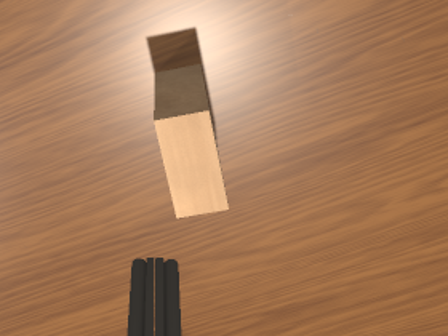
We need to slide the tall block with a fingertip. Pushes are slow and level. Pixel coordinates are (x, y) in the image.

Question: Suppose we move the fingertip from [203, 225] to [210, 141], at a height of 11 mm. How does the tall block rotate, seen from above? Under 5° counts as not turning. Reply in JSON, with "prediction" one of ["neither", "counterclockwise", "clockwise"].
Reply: {"prediction": "counterclockwise"}
